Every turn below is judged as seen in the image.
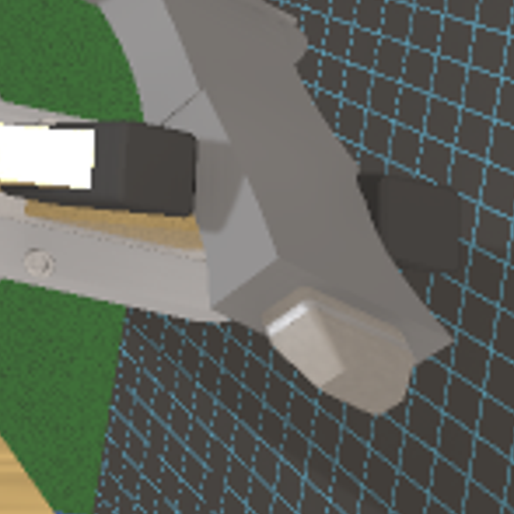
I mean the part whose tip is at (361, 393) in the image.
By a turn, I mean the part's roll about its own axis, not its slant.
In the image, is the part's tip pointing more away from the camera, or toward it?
toward
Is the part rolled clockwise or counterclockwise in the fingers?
clockwise
